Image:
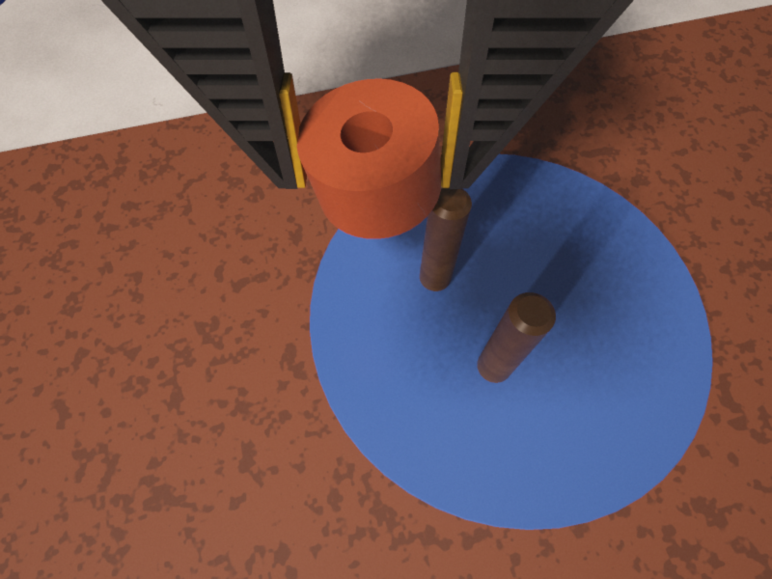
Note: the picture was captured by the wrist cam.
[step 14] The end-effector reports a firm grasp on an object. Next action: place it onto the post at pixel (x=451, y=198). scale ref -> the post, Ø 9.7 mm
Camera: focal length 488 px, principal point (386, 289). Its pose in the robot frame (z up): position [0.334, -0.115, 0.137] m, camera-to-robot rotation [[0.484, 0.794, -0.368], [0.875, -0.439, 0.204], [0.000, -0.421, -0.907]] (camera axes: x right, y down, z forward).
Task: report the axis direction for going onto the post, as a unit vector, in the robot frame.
[0.00, 0.00, -1.00]
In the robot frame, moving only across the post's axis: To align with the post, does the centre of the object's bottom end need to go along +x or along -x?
+x
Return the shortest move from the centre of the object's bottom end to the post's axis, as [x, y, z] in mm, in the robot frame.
[8.7, 14.0, 0.0]
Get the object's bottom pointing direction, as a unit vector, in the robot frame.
[0.06, 0.12, -0.99]
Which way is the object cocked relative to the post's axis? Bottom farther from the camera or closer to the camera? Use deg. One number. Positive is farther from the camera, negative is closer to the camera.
1.0
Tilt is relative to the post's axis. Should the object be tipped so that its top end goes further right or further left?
right
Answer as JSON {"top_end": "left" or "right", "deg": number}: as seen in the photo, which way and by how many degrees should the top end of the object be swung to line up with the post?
{"top_end": "right", "deg": 7.6}
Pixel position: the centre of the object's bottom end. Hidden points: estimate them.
(379, 186)
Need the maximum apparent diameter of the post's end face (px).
30 px
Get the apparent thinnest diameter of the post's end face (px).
25 px
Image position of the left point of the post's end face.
(436, 197)
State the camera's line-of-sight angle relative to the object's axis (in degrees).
37.5°
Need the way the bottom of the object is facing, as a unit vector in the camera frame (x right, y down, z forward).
[0.13, 0.41, 0.90]
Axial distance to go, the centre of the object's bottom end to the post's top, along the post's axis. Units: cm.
0.35 cm
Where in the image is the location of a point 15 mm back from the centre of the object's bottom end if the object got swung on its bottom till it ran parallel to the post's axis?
(378, 139)
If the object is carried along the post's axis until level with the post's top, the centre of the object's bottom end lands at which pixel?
(379, 195)
